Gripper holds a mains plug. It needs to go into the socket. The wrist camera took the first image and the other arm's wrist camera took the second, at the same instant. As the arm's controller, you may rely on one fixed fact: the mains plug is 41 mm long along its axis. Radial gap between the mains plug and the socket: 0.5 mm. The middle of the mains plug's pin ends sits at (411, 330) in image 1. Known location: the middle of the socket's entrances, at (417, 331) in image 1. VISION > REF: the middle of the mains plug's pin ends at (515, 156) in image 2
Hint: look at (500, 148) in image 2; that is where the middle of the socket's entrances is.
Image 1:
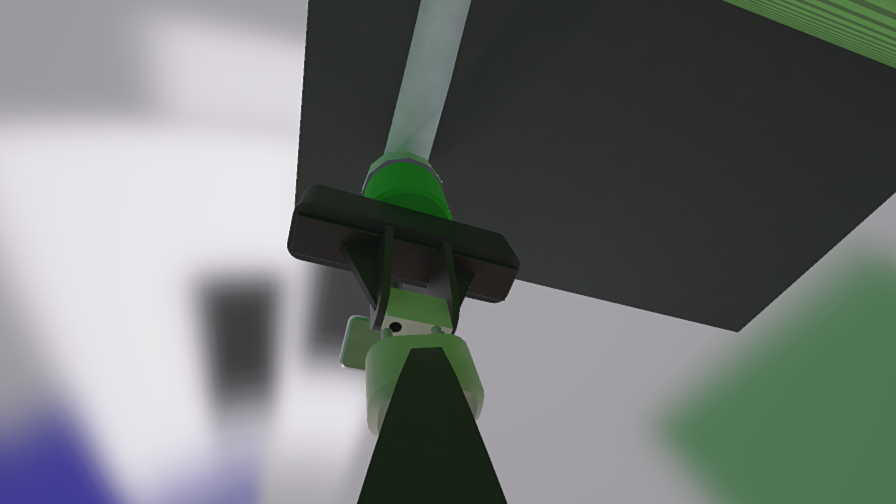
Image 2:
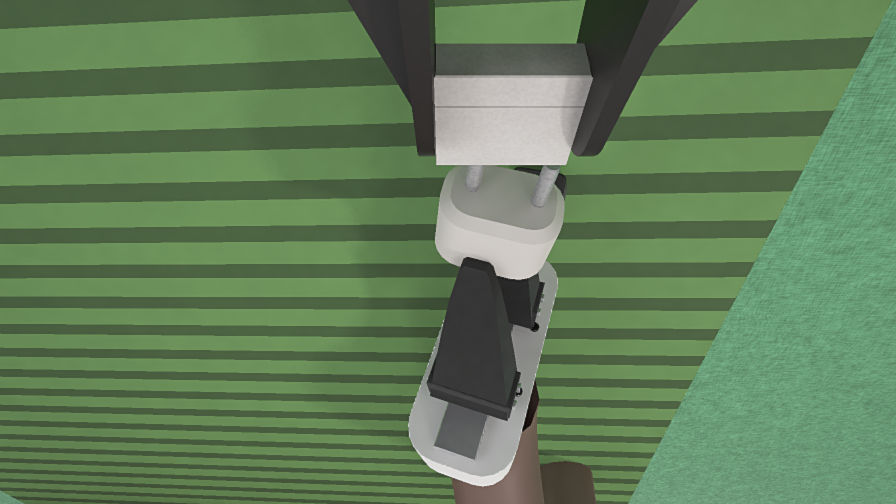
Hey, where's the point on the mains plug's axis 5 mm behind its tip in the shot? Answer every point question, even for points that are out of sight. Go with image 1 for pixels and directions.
(413, 338)

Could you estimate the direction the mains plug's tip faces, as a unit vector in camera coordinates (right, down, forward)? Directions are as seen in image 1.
[-0.20, -0.47, 0.86]

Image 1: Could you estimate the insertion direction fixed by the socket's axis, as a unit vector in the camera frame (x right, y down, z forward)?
[-0.13, -0.43, 0.89]

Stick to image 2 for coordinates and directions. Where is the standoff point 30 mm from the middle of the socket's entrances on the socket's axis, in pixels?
(490, 222)

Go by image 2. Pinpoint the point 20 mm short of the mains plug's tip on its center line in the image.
(501, 204)

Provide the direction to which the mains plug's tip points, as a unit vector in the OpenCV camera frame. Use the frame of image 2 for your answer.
[0.09, -0.52, -0.85]

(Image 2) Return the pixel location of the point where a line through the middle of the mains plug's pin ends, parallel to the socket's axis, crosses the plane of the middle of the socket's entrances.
(521, 123)

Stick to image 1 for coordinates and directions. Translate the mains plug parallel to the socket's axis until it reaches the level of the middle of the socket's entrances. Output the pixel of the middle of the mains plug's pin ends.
(410, 313)

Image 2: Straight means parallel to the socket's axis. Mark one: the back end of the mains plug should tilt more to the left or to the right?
right

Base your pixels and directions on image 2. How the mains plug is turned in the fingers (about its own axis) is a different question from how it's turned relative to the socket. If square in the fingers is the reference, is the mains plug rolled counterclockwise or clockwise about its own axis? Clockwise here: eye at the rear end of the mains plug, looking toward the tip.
clockwise

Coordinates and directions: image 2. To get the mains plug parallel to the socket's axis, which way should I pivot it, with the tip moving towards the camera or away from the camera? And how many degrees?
2° towards

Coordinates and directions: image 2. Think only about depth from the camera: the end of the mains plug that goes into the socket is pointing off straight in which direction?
Away from the camera

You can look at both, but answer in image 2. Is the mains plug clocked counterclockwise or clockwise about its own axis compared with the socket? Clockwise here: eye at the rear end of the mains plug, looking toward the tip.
counterclockwise

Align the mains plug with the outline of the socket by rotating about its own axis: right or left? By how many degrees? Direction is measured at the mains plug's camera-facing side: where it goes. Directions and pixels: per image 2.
13° right

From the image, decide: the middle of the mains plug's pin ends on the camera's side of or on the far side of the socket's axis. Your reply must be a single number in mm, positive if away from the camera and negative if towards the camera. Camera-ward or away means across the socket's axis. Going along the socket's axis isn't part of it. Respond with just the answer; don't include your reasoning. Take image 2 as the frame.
8.8

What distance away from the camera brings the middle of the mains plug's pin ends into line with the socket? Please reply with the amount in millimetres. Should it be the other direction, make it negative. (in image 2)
-8.8
